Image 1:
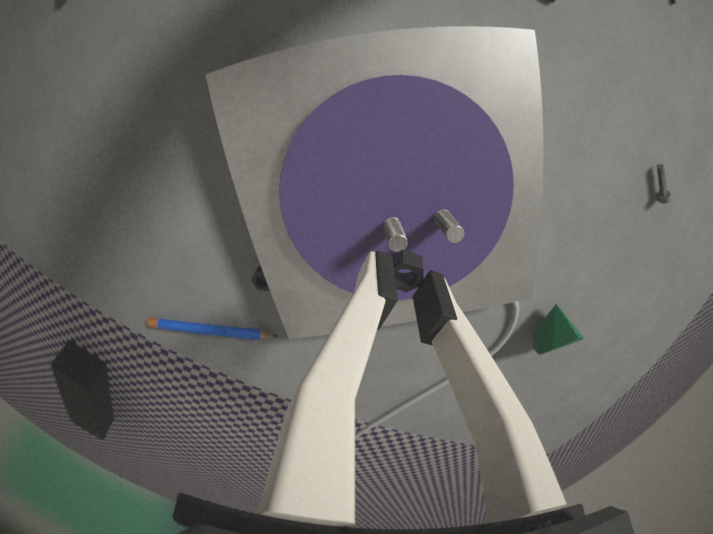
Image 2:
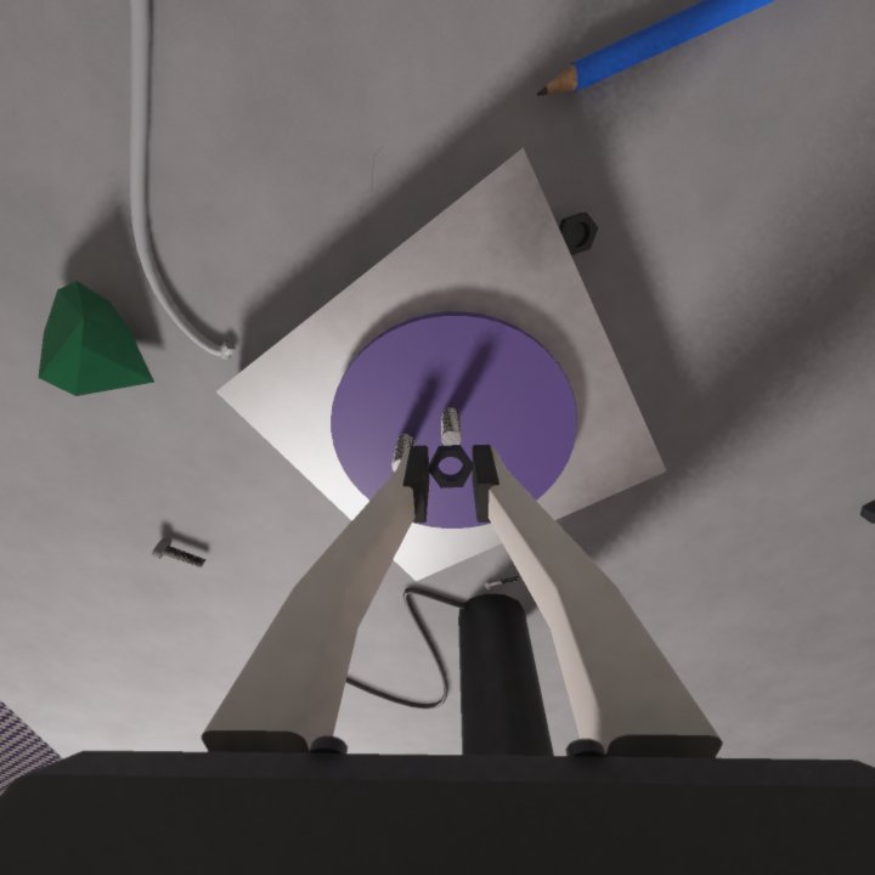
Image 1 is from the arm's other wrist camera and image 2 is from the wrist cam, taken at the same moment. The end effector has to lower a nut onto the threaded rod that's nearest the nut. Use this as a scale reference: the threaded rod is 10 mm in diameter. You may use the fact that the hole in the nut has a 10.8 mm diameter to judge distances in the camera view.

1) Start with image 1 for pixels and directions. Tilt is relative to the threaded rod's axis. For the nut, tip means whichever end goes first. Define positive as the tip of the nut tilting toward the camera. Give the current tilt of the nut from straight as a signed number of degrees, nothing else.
12
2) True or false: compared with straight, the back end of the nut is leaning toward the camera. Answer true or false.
false
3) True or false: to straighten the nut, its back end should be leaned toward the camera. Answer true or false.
true
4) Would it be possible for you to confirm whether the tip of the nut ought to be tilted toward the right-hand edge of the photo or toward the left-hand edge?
It ought to be tilted toward the left-hand edge.
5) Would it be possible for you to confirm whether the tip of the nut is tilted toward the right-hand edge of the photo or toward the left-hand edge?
It is tilted toward the right-hand edge.
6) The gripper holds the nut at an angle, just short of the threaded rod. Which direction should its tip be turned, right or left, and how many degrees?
Left, 11 degrees
